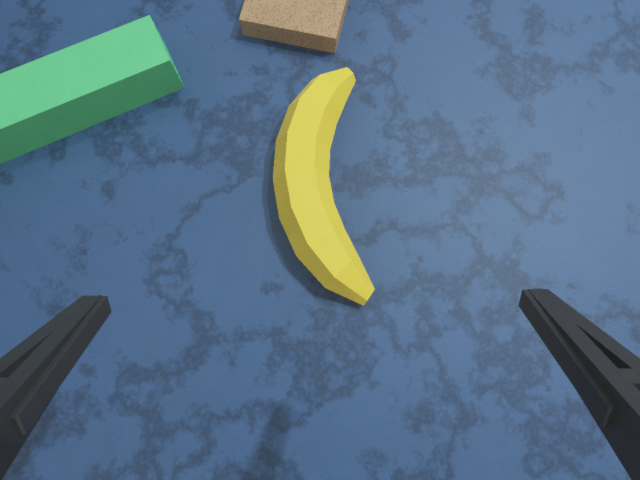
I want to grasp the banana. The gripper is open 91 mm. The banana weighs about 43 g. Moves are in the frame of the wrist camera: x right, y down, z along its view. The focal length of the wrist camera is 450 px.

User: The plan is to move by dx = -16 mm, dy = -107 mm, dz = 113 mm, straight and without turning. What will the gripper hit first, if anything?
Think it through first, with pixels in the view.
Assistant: Path of the gripper's tip: (314, 300) to (284, 41)
Height above the table: 113 mm to 28 mm
Nothing is in the way.
Answer: Nothing

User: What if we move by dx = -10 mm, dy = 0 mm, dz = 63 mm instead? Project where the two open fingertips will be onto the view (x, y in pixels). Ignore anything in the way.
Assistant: (163, 279) and (415, 275)

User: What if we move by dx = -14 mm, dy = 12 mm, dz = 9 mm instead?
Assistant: (69, 346) and (444, 341)

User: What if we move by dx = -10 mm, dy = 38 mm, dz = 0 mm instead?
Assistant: (64, 472) and (474, 467)

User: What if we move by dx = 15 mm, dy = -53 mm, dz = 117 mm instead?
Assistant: (255, 158) and (443, 155)
